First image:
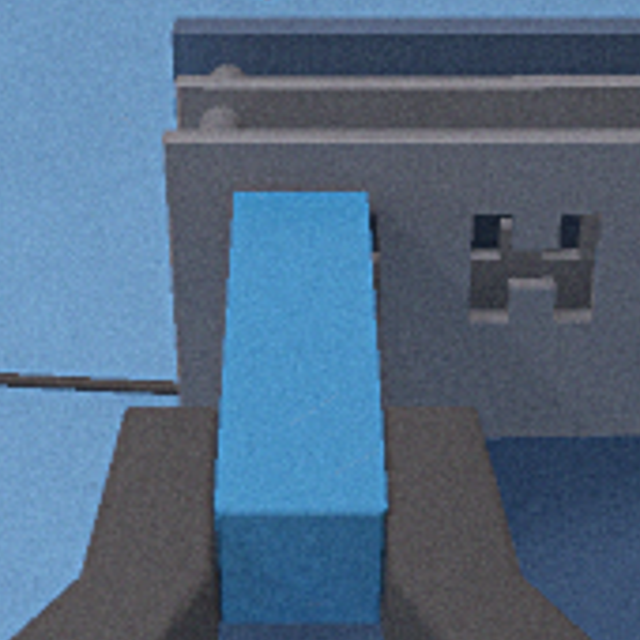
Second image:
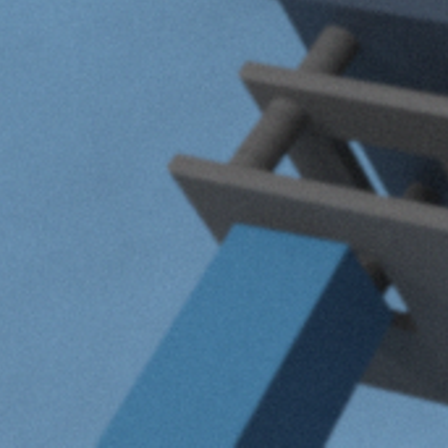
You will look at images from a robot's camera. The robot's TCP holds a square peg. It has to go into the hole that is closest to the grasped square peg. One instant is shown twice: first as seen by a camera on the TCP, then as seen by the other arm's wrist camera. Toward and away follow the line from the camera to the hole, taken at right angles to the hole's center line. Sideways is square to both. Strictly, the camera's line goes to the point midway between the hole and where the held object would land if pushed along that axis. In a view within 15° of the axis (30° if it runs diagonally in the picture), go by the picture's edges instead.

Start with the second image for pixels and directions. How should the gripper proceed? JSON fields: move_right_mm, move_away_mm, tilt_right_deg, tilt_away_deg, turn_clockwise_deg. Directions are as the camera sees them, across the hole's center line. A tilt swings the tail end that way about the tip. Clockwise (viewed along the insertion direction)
{"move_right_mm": 3.4, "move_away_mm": 2.3, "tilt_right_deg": -3, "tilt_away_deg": -1, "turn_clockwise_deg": -1}

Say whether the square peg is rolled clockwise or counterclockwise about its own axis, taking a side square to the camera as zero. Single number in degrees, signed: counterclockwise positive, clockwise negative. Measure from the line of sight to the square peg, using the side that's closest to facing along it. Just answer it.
36
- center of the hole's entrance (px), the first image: (312, 269)
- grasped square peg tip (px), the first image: (300, 244)
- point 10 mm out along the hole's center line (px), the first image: (310, 316)
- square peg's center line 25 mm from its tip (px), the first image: (300, 378)
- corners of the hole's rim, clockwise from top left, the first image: (243, 211), (380, 211), (379, 325), (247, 324)
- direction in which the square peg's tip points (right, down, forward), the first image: [0.00, -0.44, 0.90]
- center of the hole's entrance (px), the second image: (342, 283)
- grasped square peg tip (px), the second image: (317, 267)
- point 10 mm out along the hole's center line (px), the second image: (295, 357)
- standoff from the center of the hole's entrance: 0.7 mm
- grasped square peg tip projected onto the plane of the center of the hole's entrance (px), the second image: (320, 262)
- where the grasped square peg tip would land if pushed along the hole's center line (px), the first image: (300, 241)
